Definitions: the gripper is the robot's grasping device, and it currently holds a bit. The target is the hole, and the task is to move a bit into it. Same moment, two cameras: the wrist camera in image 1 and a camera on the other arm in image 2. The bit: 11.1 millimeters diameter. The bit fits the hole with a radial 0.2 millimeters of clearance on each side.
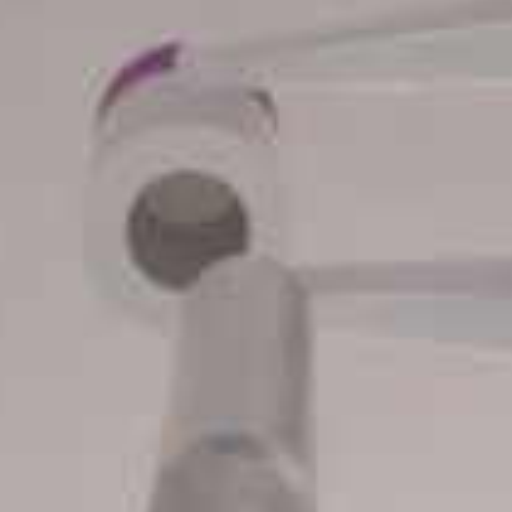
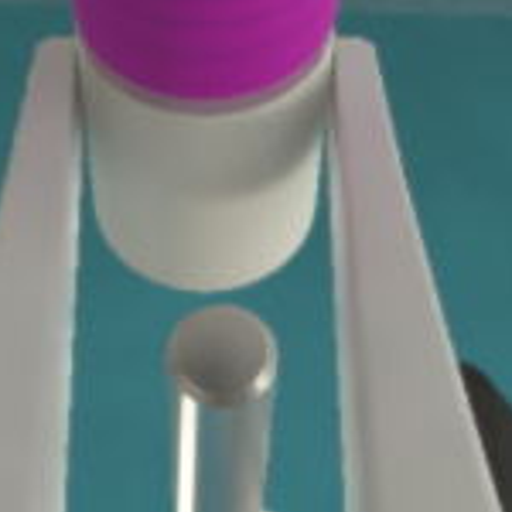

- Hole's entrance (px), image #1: (187,232)
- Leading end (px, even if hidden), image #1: (248,316)
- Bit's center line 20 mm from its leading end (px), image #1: (242,393)
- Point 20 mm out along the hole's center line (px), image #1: (188,293)
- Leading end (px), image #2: (221,351)
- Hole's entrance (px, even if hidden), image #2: (204,193)
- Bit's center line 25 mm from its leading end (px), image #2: (219,439)
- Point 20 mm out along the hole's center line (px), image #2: (204,299)
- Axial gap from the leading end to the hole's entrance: 21.6 mm
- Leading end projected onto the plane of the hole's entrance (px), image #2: (224,241)
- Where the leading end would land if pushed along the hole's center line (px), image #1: (242,248)

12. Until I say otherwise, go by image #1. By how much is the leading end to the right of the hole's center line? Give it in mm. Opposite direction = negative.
+5.0

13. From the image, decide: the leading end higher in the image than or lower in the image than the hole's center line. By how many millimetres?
1.6 mm lower

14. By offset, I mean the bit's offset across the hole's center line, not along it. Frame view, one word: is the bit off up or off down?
down

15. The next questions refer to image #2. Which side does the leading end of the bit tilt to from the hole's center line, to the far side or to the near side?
Near side

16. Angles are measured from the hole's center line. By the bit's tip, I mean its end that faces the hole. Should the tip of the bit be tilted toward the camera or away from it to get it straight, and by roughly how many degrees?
Away from the camera, 3°

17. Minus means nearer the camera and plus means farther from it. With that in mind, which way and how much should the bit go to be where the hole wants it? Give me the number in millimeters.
+4.9 mm

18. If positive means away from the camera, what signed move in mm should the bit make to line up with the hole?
+4.9 mm
